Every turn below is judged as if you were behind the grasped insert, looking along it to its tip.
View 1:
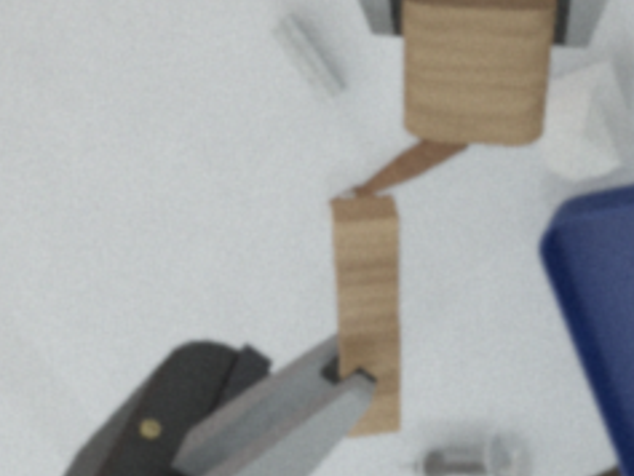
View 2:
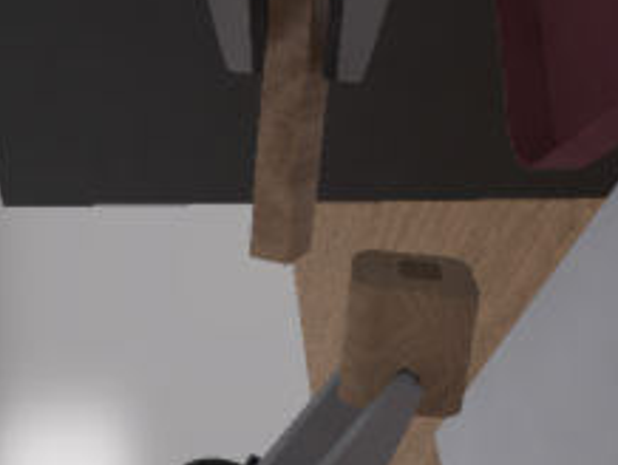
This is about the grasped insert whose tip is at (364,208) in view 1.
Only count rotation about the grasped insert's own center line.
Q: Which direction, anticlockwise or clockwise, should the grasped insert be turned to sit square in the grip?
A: anticlockwise
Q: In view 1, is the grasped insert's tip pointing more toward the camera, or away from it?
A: toward
